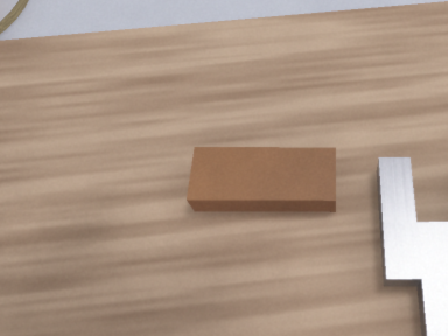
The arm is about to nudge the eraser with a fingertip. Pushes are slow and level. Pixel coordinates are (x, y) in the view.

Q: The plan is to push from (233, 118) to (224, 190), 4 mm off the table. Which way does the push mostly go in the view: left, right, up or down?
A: down

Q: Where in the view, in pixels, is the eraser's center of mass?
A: (265, 179)

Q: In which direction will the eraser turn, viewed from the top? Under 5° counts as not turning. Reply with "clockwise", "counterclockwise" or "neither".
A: counterclockwise
